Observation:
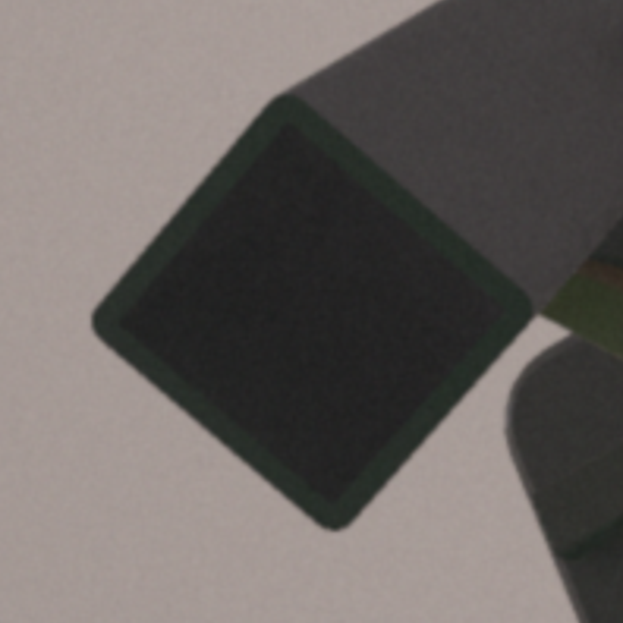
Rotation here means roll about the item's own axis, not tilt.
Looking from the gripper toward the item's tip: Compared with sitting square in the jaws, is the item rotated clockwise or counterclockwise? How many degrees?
Clockwise, 16°

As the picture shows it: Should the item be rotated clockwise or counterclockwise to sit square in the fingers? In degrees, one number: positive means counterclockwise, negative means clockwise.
-16
